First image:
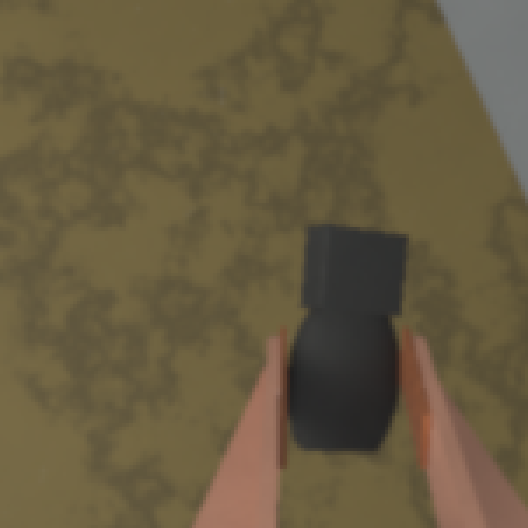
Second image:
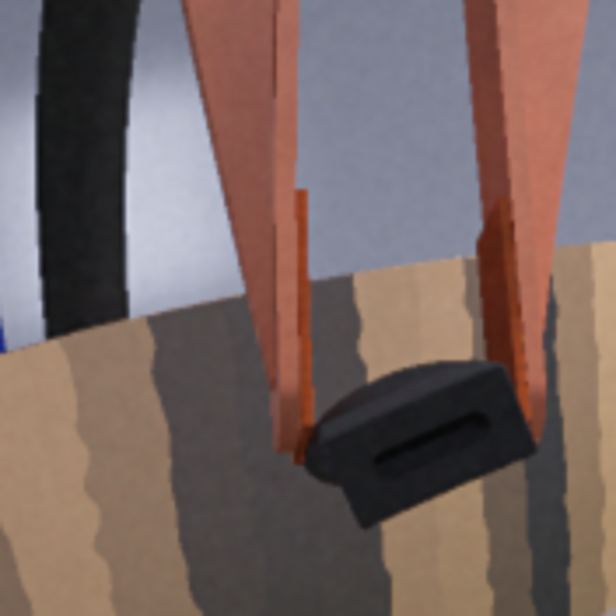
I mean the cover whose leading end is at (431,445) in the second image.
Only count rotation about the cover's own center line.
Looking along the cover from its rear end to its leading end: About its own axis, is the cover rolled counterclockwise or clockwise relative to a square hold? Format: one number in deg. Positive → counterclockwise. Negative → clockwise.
-24

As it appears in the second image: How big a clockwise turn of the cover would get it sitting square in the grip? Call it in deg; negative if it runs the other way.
24

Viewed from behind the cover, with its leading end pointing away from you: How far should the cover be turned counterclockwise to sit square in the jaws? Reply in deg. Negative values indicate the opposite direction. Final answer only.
24
